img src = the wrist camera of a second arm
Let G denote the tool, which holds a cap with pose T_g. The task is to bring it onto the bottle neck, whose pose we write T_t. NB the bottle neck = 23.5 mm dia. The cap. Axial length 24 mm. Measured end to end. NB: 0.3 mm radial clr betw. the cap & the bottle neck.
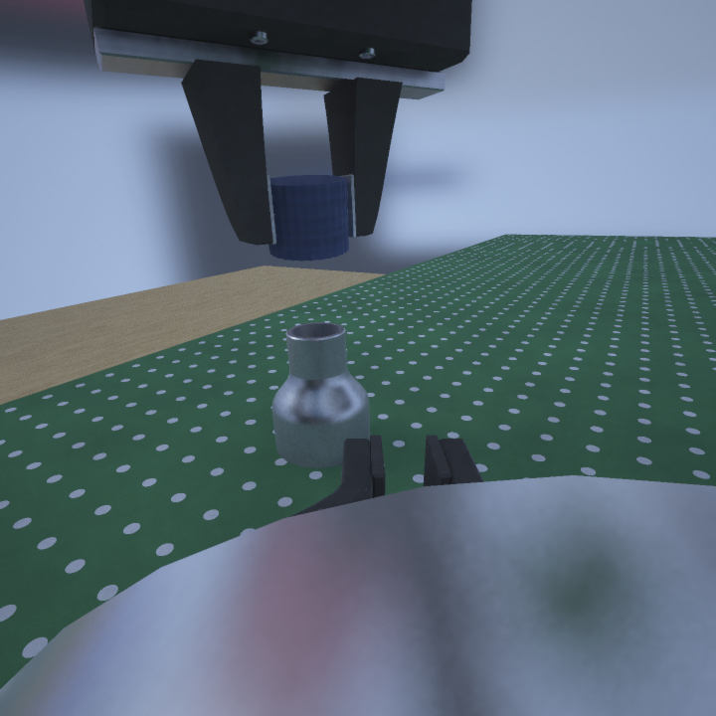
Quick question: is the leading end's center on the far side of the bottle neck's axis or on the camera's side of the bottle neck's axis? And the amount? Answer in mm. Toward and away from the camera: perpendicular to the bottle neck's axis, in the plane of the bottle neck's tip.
camera's side, 0.1 mm
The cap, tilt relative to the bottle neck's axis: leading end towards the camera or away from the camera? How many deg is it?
away, 8.6 deg
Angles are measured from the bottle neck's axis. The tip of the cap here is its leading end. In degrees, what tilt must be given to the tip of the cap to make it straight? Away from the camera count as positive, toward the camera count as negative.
-8.6°
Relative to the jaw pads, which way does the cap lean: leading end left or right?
right
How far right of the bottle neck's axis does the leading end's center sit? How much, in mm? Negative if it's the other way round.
-0.2
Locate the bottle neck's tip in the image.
[315, 330]
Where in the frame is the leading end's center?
[309, 249]
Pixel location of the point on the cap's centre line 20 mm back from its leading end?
[305, 192]
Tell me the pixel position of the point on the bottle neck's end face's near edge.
[316, 338]
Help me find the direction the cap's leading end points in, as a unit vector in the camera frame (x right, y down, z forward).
[0.02, 0.87, 0.49]
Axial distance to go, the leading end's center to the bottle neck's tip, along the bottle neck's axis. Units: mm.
31.2 mm
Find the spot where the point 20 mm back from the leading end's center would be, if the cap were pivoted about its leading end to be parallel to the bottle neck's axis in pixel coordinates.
[305, 191]
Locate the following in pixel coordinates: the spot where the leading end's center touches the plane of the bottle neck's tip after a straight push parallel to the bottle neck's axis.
[315, 330]
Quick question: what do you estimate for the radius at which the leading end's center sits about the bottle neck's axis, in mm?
0.2 mm
